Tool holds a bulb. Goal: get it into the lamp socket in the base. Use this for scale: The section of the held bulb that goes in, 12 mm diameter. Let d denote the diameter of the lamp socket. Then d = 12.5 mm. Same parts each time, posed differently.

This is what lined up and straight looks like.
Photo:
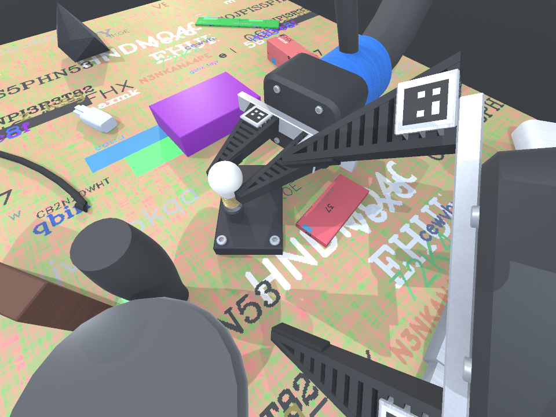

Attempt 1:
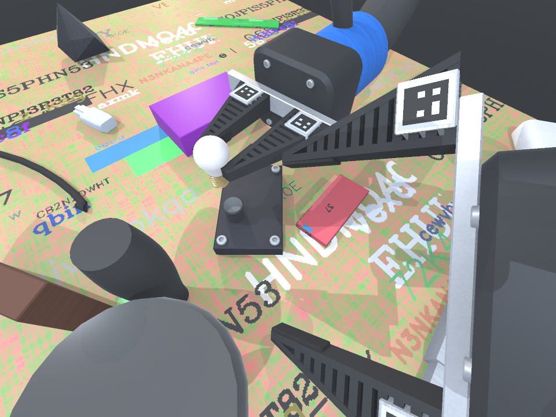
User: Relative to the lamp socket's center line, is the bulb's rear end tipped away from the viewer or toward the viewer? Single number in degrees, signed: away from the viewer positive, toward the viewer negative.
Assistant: 0
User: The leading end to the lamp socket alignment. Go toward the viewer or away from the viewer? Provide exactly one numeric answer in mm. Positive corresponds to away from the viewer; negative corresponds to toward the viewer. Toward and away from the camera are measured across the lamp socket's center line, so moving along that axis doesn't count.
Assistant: -8.7
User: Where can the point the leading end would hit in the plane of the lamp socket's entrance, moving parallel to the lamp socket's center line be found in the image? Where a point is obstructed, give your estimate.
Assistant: (224, 196)
